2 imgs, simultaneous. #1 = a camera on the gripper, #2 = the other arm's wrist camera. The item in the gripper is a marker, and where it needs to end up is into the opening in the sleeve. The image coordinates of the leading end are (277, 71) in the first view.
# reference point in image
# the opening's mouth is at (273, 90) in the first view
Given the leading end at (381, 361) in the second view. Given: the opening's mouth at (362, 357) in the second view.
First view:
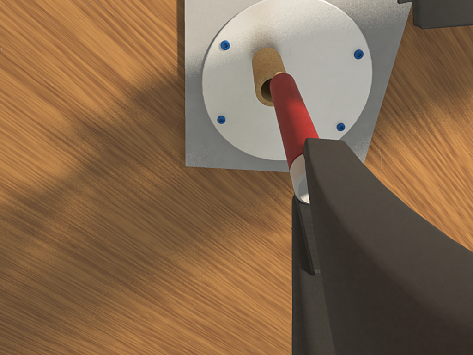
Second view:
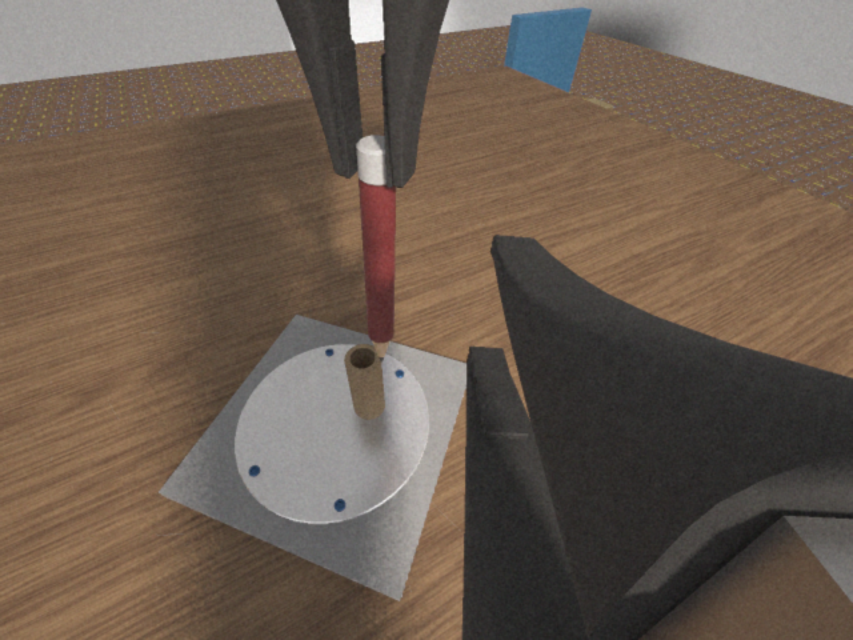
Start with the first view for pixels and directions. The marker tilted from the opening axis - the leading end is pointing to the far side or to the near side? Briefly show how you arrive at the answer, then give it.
If it were straight, the marker would be seen about 19° from end-on
It's seen about 17° from end-on
Its back end leans 19 - 17 = 2° to the near side, so its leading end points to the far side
Answer: Far side
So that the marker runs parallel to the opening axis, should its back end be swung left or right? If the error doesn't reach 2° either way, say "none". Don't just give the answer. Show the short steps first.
Leading end at (277, 71)
50 mm back along its center line: (288, 105)
If it were straight, that would be at (288, 109)
The difference has a component of 1.3 px right
At about 2.33 px/mm, that's 1.3 / 2.33 = 0.6 mm
Its back end leans asin(0.6 / 50) = 1° that way, so its leading end points left
Answer: none
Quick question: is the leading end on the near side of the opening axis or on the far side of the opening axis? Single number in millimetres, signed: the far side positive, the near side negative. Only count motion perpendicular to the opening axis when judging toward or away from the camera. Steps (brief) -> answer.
The first view: leading end at (277, 71), opening at (273, 90)
The second view: leading end at (381, 361), opening at (362, 357)
Let g be the gap along the axis, d the offset away from the first view's camera, and s the offset to the right in the first view
s ≈ 5.1 mm
In the first view it looks -8.8 mm out along the axis: 0.37 g + 0.93 d - 0.03 s = -8.8
In the second view it looks -3.3 mm out along the axis: 0.6 g + 0.14 d - 0.78 s = -3.3
Solving: g = 3.6 mm, d = -10.7 mm
Answer: -10.7
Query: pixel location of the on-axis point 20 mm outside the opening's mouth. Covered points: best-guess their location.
(276, 104)
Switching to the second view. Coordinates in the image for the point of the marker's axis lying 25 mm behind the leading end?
(381, 331)
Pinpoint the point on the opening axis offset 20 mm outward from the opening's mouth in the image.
(359, 334)
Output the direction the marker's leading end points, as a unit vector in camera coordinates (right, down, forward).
[-0.05, 0.68, 0.74]
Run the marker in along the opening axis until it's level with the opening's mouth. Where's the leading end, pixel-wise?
(382, 365)
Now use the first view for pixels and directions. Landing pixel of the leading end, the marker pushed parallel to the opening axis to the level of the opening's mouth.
(277, 69)
